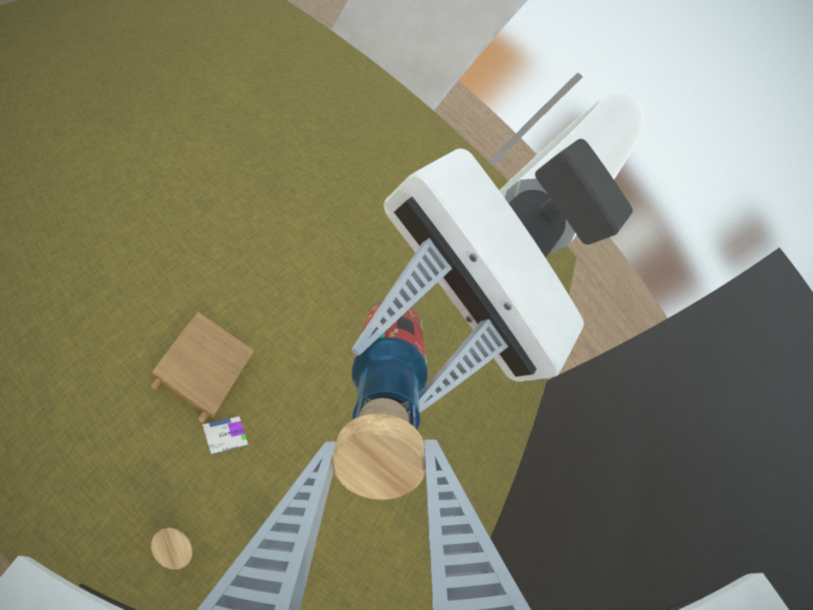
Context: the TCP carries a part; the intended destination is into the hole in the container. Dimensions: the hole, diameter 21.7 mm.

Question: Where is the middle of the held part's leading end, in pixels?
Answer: [383, 419]
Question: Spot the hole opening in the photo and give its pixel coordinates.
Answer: [386, 420]
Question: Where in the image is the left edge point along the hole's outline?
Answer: [358, 417]
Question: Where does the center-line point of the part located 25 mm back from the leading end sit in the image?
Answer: [379, 461]
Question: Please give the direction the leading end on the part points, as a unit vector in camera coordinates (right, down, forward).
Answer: [0.01, -0.27, 0.96]
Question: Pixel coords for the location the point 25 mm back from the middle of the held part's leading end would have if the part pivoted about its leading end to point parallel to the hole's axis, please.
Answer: [380, 461]
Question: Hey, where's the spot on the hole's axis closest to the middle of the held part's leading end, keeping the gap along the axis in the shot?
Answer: [385, 430]
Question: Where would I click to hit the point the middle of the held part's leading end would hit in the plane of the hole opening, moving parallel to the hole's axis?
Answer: [384, 409]
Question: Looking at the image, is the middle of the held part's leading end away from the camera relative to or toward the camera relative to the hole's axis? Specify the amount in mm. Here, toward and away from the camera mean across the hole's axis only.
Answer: toward, 5.2 mm
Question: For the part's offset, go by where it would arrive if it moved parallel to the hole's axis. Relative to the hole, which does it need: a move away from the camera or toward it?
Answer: away
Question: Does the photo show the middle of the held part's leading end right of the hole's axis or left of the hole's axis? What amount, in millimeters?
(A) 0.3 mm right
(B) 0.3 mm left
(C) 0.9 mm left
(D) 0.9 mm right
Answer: C
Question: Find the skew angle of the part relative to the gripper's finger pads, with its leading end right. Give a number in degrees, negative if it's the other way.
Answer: 0
